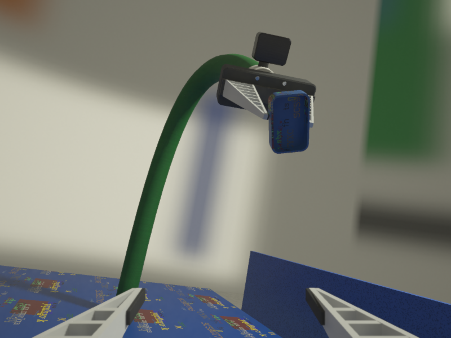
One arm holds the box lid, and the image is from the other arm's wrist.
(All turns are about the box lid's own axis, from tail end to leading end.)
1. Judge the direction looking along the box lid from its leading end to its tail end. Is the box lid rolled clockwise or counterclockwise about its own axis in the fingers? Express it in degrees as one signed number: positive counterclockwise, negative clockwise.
+16
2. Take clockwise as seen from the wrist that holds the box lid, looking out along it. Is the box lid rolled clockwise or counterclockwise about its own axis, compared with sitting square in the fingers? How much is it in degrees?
16° clockwise
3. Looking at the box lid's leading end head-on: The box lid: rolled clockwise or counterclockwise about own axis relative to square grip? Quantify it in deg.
16° counterclockwise
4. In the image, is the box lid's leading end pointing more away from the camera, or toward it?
Toward
